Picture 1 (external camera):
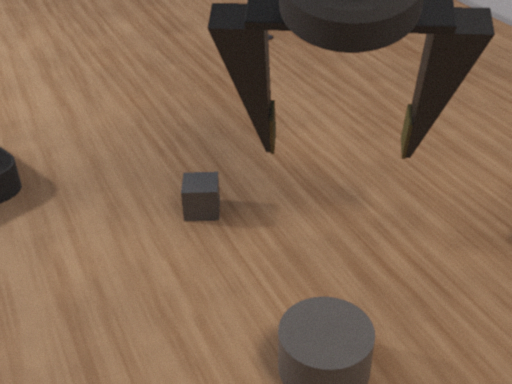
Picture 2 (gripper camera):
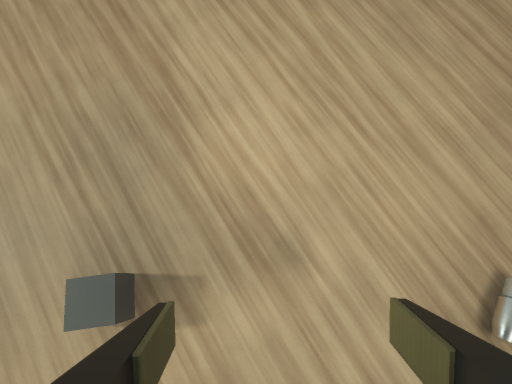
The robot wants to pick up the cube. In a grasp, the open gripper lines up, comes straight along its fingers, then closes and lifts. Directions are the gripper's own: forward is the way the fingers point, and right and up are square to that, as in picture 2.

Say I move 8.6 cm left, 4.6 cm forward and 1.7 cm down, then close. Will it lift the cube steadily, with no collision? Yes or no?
Yes

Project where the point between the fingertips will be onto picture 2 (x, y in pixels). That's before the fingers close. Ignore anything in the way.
(116, 311)

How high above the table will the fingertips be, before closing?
1.4 cm
